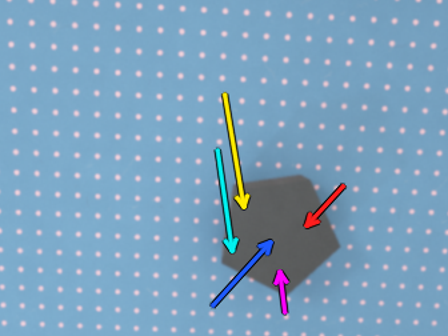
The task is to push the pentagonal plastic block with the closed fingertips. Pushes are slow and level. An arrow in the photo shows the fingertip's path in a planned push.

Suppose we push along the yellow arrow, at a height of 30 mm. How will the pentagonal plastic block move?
It slides, and turns counterclockwise by about 10° (seen from above).
